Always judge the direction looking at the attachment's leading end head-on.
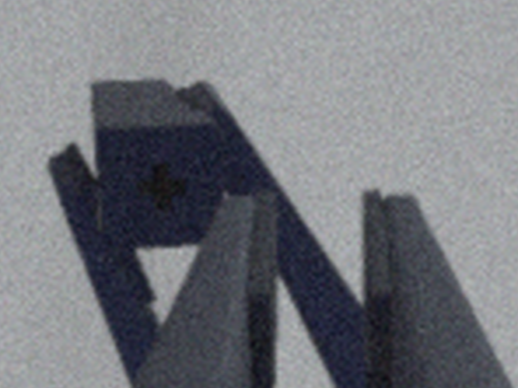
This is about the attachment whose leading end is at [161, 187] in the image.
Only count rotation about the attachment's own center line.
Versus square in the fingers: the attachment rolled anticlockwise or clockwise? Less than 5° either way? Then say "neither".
Clockwise
